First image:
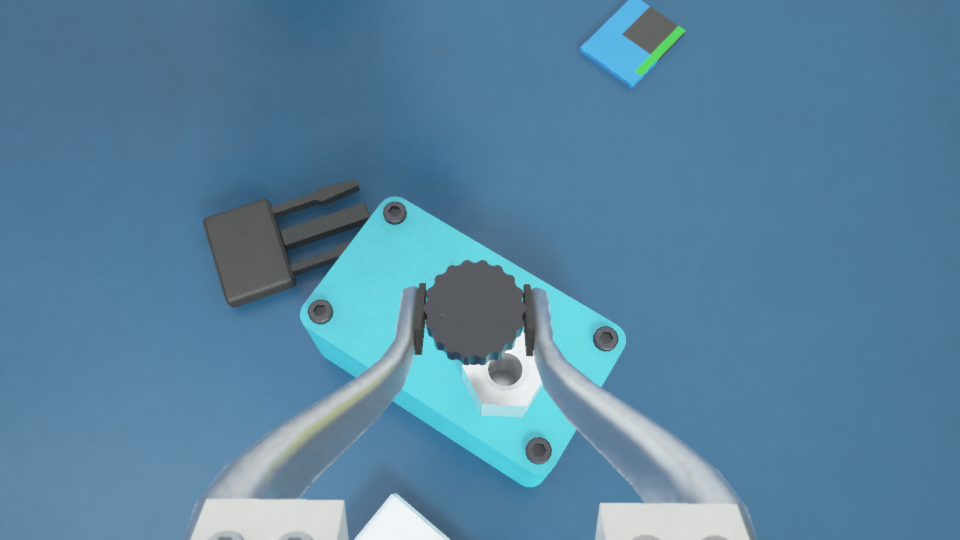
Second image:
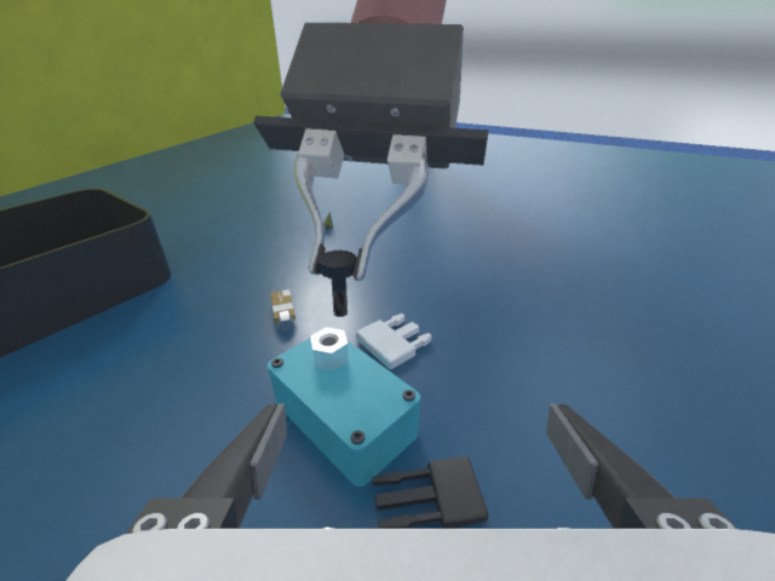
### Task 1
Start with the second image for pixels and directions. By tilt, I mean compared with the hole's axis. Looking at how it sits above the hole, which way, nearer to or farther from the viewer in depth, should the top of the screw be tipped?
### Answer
Toward the viewer

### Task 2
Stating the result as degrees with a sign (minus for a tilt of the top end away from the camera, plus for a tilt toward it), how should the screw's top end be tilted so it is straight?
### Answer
+2°

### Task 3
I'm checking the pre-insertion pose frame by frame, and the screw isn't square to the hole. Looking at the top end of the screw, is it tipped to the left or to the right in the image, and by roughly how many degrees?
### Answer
To the right, about 2°

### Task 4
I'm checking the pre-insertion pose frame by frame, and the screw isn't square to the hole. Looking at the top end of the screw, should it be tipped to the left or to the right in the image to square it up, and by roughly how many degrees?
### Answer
To the left, about 2°

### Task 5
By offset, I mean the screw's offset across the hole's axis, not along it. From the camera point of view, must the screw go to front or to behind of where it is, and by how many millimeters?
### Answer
To behind, 2.5 mm

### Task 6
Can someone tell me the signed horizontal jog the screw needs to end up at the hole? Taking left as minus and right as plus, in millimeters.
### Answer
-7.7 mm

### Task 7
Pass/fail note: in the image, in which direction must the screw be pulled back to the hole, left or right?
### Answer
Left

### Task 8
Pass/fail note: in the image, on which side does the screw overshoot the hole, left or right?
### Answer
Right
